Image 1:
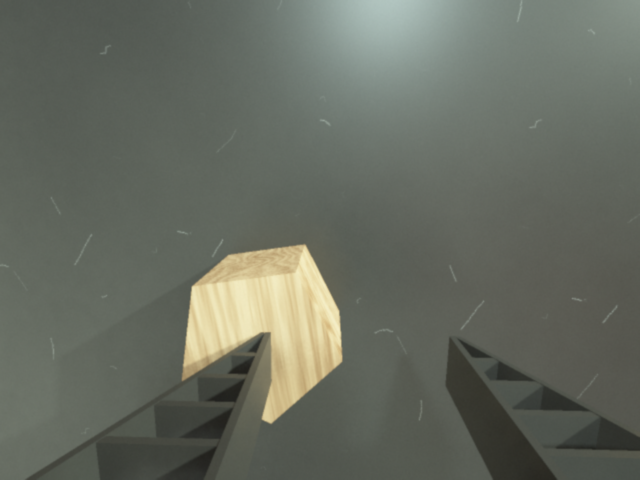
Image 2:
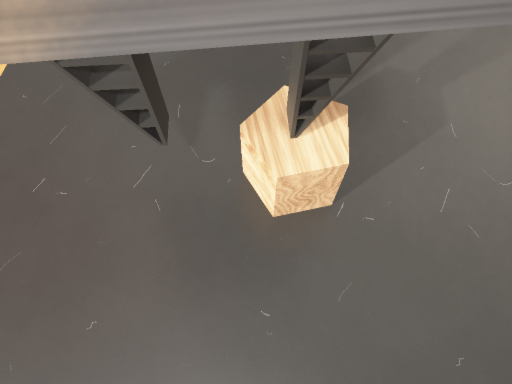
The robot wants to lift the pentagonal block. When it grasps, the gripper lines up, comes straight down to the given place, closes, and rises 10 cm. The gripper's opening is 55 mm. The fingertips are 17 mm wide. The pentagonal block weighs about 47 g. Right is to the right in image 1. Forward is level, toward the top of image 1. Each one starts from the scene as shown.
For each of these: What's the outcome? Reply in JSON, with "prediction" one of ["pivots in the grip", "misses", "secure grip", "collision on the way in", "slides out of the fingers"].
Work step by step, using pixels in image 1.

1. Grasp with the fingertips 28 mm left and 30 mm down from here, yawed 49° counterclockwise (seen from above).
Open fingertips: (238, 369) and (328, 270)
Their height above the table: 15 mm
Way in: clear.
The fingers overlap it by 28 mm from their tips.
Width at the pads: 49 mm
Once gripped, the pads press on it about 20° from head-on.
Weight: about 47 g
Center of mass: (267, 320), 5 mm horizontally from the middle of where it's gripped
The pads can hold that.
Answer: {"prediction": "secure grip"}

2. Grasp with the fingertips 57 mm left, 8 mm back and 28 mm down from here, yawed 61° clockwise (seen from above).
Open fingertips: (170, 280) and (242, 396)
Their height above the table: 17 mm
Way in: clear.
The fingers overlap it by 26 mm from their tips.
They meet a corner or a slope.
That's too steep for friction to hold.
Answer: {"prediction": "slides out of the fingers"}

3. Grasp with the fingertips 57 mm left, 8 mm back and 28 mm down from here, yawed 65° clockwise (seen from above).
Open fingertips: (174, 277) and (238, 396)
Their height above the table: 16 mm
Way in: clear.
The fingers overlap it by 27 mm from their tips.
They meet a corner or a slope.
That's too steep for friction to hold.
Answer: {"prediction": "slides out of the fingers"}
